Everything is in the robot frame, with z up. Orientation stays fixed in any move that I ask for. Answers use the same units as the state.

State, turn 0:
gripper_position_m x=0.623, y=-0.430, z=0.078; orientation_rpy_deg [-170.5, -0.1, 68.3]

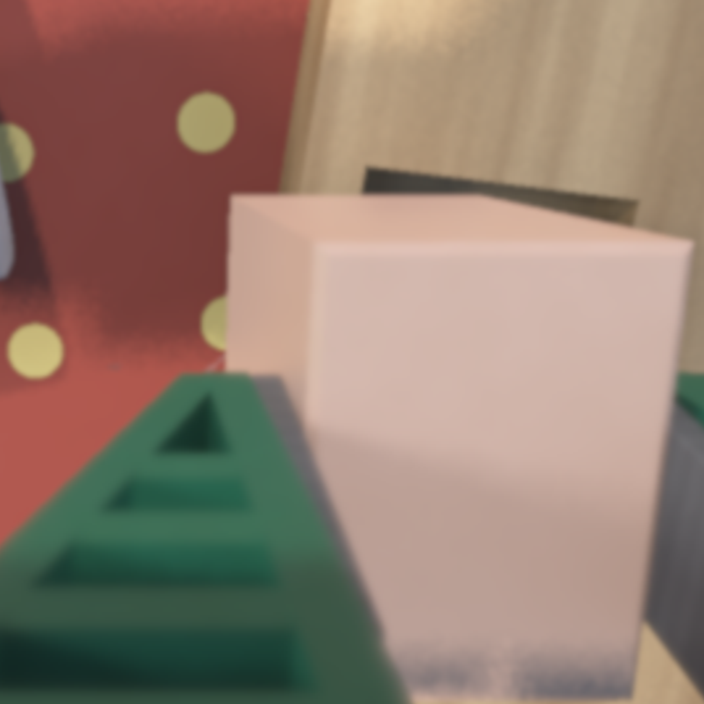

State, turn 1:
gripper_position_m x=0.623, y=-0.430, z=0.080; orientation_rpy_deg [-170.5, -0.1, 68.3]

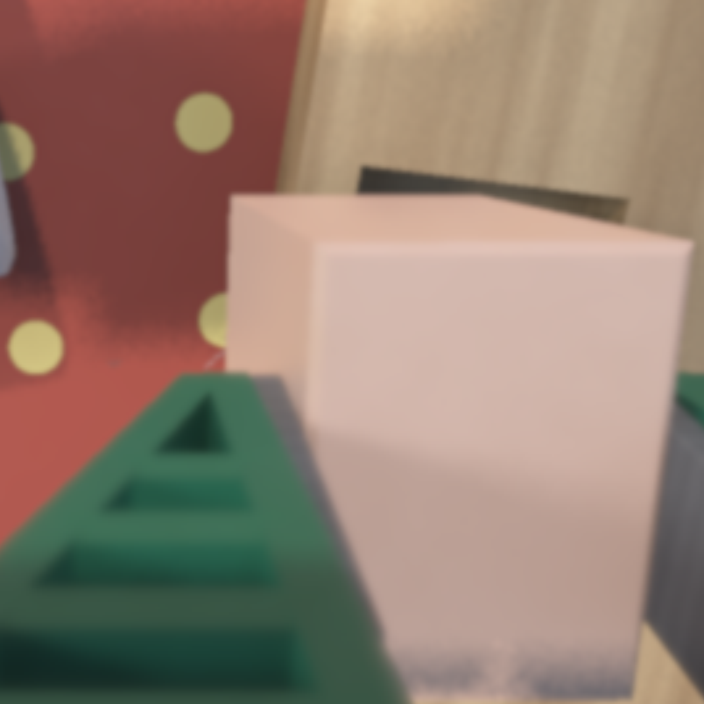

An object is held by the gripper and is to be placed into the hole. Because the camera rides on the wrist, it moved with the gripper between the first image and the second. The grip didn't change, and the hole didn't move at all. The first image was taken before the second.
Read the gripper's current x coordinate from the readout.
0.623

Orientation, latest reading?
[-170.5, -0.1, 68.3]

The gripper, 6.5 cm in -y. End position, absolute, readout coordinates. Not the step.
x=0.623, y=-0.495, z=0.080

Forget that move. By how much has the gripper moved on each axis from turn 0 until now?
x=0.000, y=0.000, z=0.002
